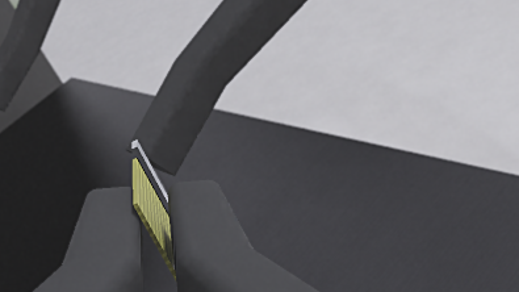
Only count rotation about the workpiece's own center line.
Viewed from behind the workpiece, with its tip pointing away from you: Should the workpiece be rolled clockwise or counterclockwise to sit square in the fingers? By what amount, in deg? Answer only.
23 degrees clockwise

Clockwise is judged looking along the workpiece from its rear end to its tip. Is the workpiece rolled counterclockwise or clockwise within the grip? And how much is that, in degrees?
23 degrees counterclockwise
